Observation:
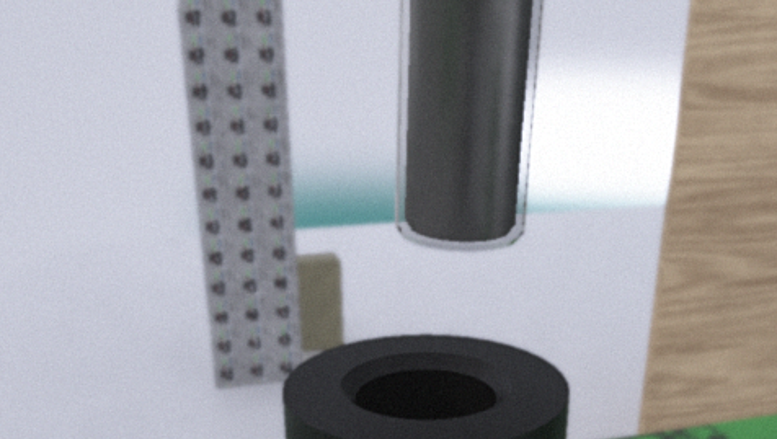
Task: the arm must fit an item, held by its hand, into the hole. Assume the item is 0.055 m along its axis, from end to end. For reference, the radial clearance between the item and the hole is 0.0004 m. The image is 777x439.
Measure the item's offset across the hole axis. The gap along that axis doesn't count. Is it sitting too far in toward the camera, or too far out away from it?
Too far out away from it
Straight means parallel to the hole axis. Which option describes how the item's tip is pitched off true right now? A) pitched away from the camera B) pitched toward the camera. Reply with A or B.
A
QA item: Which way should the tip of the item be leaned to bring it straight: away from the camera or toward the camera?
The tip should be leaned 2° toward the camera.
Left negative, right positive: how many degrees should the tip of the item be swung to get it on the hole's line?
2°
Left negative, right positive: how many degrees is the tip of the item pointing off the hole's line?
-2°
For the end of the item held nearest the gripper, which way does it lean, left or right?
right
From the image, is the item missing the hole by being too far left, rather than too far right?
No
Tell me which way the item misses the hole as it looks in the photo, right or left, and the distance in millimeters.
Right, 3.6 millimeters
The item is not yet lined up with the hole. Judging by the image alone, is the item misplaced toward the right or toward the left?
Toward the right
